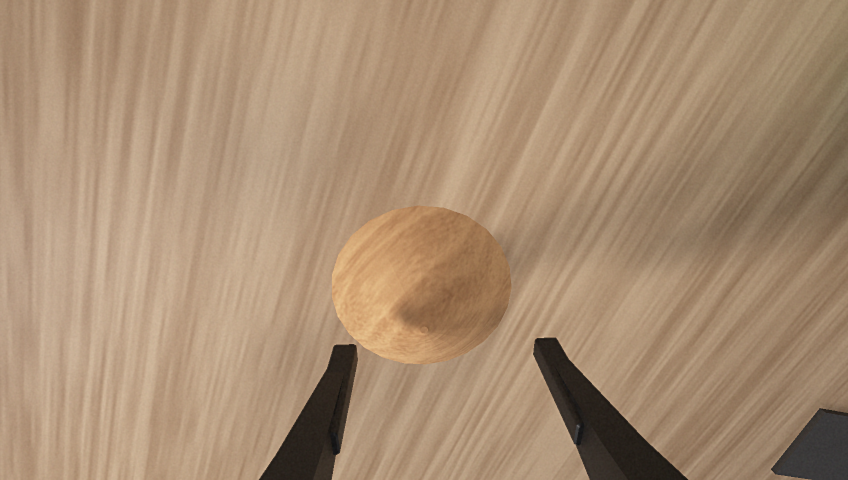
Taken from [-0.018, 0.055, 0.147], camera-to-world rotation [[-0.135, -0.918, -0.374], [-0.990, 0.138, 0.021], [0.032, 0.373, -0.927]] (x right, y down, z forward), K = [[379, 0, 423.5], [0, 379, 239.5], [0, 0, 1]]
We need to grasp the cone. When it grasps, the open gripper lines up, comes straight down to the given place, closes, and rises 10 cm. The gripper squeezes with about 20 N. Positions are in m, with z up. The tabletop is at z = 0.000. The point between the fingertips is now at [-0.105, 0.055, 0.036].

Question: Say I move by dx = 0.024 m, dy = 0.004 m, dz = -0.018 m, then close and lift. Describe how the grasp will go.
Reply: The fingers miss it, and close on air.

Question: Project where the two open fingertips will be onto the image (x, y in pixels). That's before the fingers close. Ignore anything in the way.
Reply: [339, 272] and [506, 267]
